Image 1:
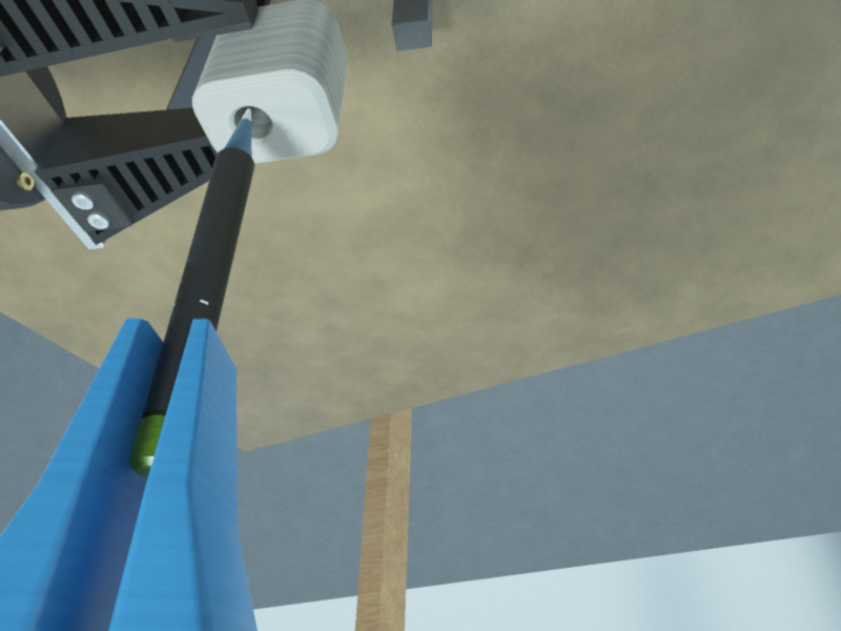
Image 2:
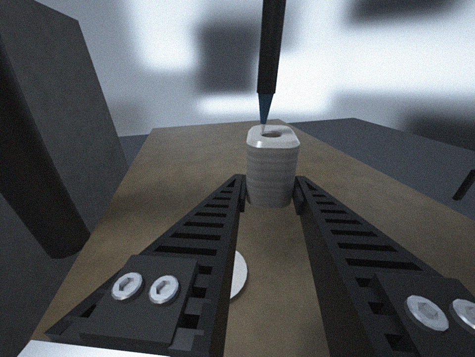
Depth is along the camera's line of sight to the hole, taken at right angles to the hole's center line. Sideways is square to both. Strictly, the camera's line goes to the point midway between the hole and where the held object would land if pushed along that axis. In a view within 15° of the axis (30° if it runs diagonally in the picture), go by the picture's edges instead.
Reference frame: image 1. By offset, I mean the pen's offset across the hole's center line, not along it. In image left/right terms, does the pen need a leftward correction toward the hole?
No

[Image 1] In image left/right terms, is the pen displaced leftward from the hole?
Yes

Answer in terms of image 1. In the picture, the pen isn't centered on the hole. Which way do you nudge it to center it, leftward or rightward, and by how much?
Rightward, 1.7 mm

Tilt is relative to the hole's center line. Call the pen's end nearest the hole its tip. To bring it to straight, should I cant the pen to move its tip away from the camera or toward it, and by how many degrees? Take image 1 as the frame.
Tip away from the camera, 2°

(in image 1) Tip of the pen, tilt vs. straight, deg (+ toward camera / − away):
2°

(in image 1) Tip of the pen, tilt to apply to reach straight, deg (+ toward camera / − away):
-2°

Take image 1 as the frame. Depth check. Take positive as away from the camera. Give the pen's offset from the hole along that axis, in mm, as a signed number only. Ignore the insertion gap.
-3.8

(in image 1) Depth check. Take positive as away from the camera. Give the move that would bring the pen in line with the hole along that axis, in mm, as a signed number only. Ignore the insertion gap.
+3.8

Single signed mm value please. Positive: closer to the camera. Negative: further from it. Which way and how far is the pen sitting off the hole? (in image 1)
3.8
